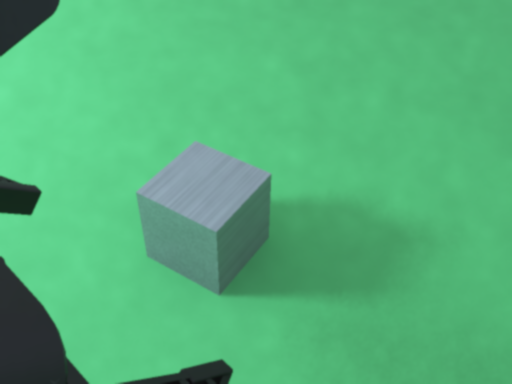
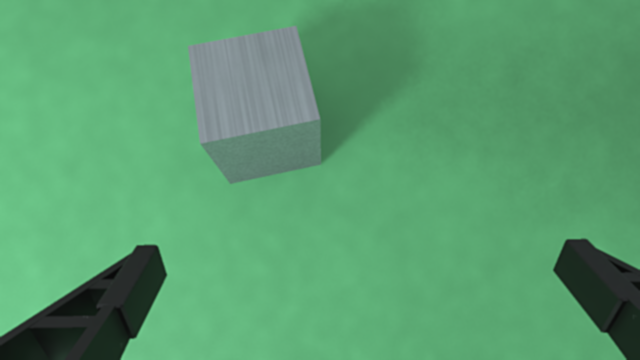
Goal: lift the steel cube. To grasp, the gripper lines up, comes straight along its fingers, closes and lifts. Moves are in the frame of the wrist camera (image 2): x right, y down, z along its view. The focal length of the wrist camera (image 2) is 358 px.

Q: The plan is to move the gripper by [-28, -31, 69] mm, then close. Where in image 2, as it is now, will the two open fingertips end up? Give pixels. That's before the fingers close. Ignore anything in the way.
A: [167, 159] and [396, 156]

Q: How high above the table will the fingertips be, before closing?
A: 21 mm

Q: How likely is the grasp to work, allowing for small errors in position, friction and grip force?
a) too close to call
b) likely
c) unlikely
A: c
